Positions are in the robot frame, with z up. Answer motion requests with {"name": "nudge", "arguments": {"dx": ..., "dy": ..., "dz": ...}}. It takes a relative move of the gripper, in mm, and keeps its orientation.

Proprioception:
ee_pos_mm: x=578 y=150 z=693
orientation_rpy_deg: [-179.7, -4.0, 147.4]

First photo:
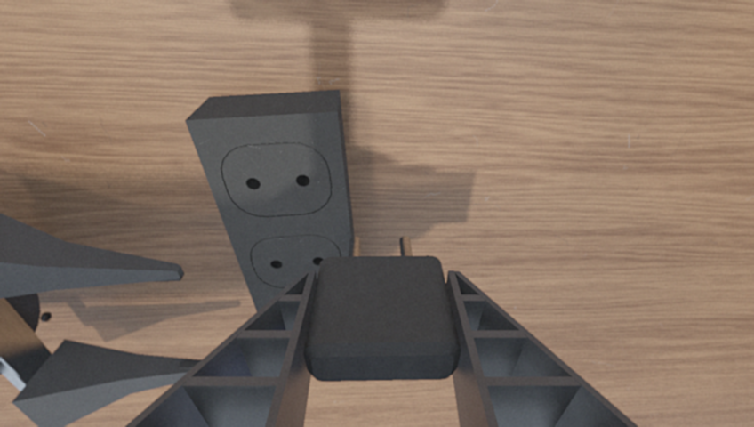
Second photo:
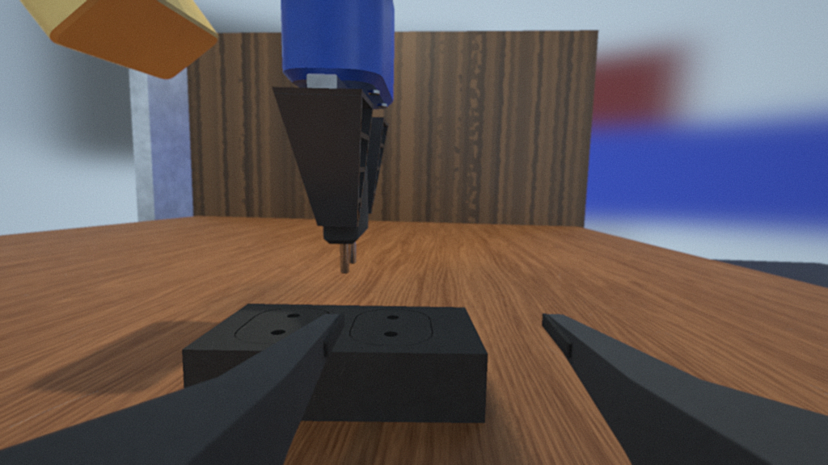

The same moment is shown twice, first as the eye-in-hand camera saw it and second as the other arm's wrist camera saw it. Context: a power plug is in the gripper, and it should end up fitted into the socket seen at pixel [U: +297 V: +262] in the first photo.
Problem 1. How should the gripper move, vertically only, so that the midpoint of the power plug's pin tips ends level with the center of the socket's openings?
{"name": "nudge", "arguments": {"dx": 0, "dy": 0, "dz": -16}}
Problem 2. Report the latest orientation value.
[-179.7, -4.0, 147.4]
